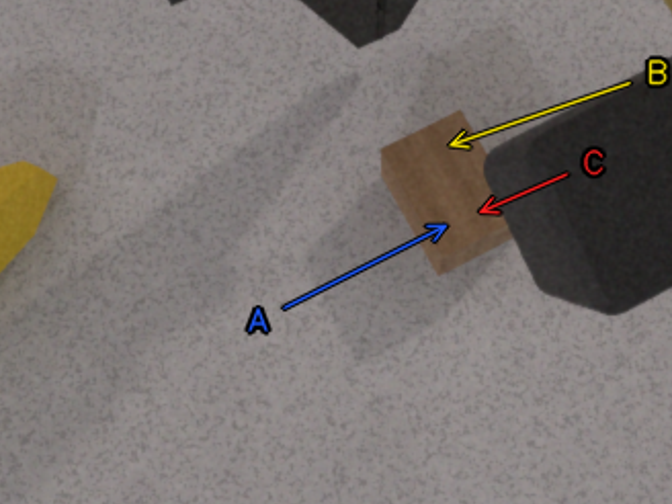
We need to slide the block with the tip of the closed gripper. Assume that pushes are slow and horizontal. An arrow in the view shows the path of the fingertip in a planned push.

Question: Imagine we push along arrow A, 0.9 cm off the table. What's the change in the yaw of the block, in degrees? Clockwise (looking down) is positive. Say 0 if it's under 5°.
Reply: -30
